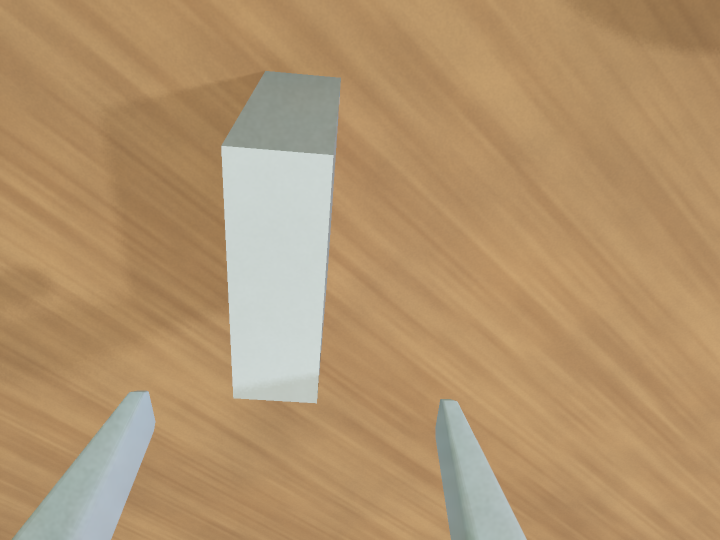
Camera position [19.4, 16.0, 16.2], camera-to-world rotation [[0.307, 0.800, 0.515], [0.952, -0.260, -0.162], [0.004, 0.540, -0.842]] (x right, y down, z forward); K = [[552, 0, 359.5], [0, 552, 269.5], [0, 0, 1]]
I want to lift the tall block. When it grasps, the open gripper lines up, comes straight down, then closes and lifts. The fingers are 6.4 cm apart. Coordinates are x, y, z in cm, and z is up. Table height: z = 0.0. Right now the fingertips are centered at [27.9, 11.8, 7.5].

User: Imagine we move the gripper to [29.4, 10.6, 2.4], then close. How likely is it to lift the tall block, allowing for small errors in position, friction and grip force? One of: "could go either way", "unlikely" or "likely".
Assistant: could go either way

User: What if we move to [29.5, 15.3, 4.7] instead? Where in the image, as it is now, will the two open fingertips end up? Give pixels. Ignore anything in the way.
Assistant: [326, 341] and [561, 348]

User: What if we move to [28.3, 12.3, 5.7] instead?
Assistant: [196, 359] and [449, 366]

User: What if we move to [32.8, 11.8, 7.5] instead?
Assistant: [243, 529] and [479, 534]

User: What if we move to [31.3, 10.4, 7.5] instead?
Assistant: [170, 507] and [416, 512]

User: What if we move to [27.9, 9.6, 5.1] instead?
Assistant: [104, 358] and [345, 365]

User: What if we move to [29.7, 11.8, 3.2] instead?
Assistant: [225, 342] and [434, 348]

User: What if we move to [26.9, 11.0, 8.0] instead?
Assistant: [85, 400] and [391, 409]

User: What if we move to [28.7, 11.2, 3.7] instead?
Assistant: [186, 331] and [407, 338]
